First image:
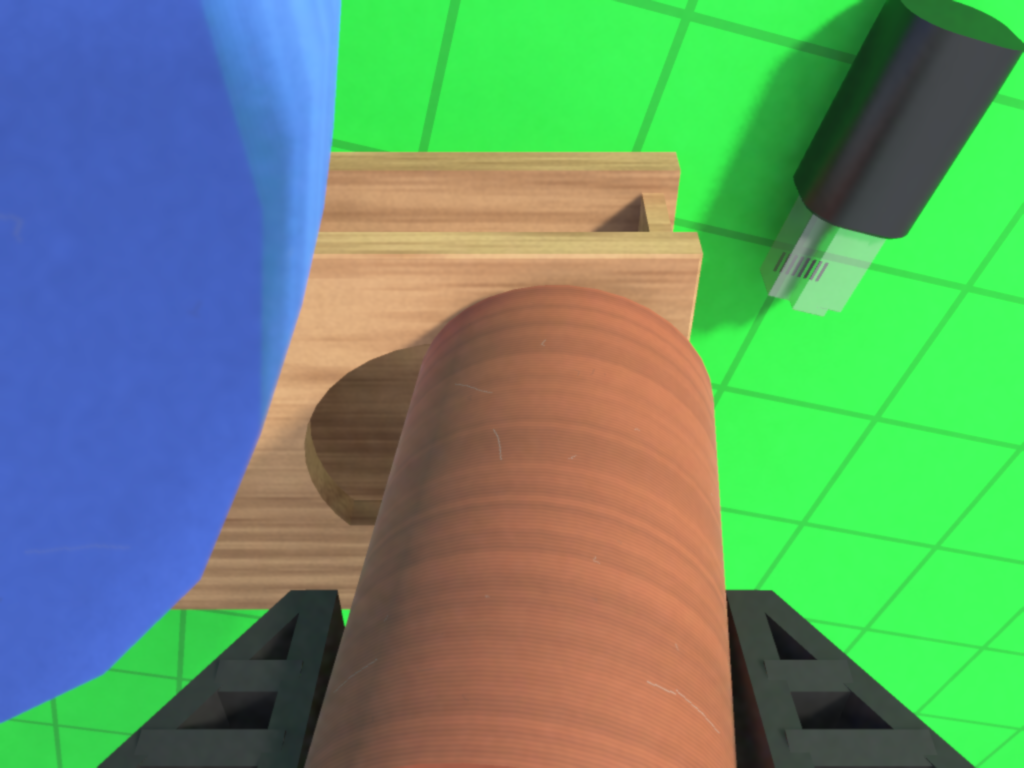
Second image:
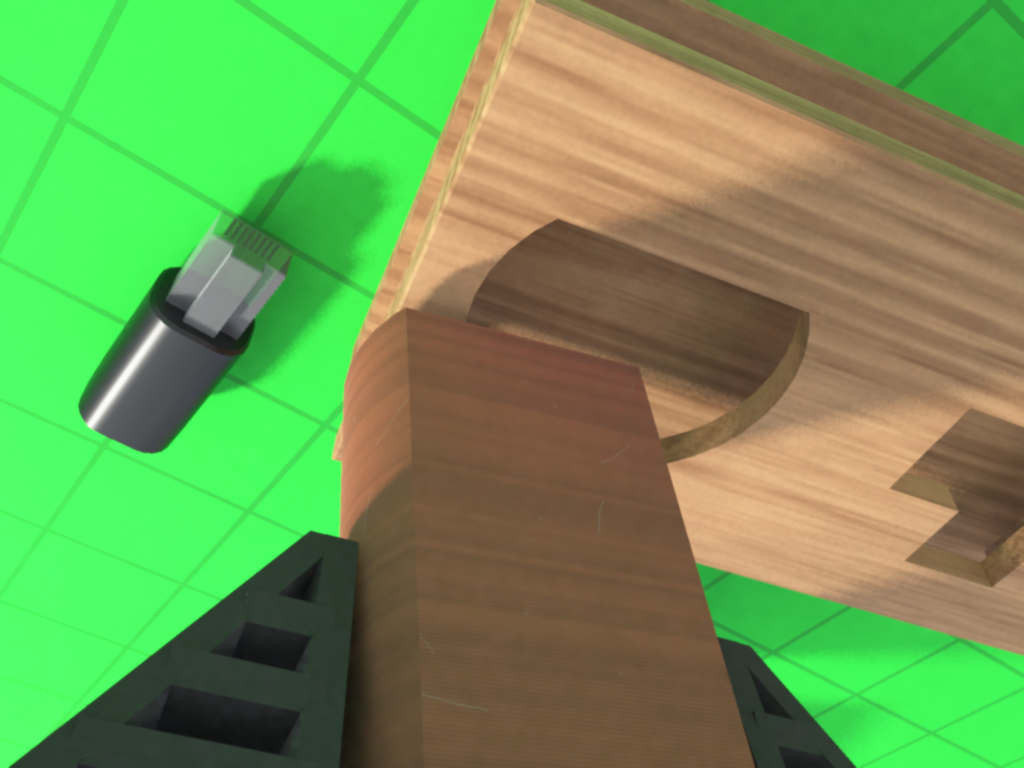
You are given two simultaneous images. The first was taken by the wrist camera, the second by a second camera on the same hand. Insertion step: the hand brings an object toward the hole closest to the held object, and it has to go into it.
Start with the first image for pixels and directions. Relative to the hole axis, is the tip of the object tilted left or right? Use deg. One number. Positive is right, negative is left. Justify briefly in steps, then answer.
Tip at [563, 406]
50 mm back along its center line: [523, 755]
If it were straight, that would be at [584, 760]
The difference has a component of 60.0 px left
At about 10.44 px/mm, that's 60.0 / 10.44 = 5.7 mm
Its tail end leans asin(5.7 / 50) = 7° that way, so its tip points right
Answer: 7

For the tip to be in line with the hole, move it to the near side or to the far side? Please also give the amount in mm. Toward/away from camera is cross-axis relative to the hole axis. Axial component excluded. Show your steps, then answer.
The first image: tip at [563, 406], hole at [460, 462]
The second image: tip at [493, 399], hole at [634, 348]
Let g be the gap along the axis, d the offset away from the first image's camera, and s the offset to the right in the first image
s ≈ 14.4 mm
In the first image it looks -8.3 mm out along the axis: 0.72 g + 0.69 d - 0.05 s = -8.3
In the second image it looks 3.8 mm out along the axis: 0.64 g - 0.63 d - 0.44 s = 3.8
Solving: g = 2.5 mm, d = -13.6 mm
Answer: 13.6 mm to the far side

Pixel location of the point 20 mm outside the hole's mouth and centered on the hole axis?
[454, 573]

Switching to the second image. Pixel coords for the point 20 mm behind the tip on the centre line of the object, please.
[508, 517]

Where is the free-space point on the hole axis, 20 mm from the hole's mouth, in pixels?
[651, 458]

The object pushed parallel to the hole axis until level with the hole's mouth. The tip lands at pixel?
[493, 387]

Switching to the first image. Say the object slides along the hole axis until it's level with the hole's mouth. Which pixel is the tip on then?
[562, 394]

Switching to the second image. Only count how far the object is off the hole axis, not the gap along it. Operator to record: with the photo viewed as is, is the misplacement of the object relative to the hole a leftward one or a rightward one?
Leftward

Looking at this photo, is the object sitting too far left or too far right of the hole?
It's sitting too far left.
